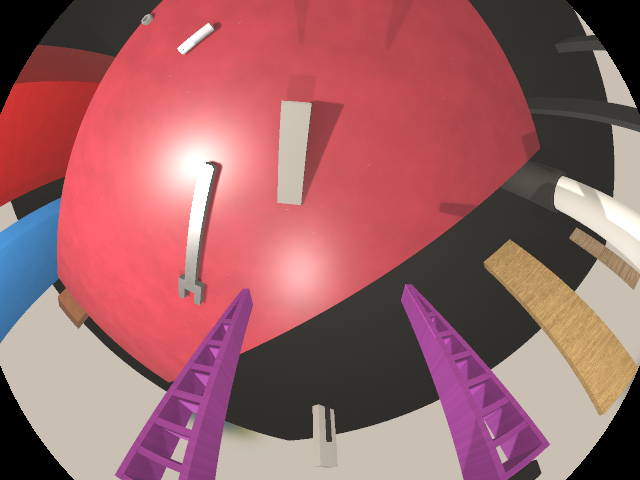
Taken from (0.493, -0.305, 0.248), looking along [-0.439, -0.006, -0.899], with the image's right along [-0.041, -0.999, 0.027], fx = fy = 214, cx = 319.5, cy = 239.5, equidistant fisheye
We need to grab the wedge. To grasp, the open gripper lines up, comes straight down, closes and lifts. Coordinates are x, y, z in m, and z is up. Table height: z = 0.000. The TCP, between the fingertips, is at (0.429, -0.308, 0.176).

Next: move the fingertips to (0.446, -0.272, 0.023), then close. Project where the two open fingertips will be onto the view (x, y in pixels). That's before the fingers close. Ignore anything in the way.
(253, 190) and (318, 187)

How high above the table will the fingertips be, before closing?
0.023 m

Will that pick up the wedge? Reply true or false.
false

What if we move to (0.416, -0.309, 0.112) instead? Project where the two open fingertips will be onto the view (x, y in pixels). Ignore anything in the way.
(275, 252) and (371, 251)

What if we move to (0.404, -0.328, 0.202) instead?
(297, 374) and (443, 356)

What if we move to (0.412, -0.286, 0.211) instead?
(197, 374) and (366, 383)

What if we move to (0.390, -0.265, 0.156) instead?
(212, 319) and (314, 323)
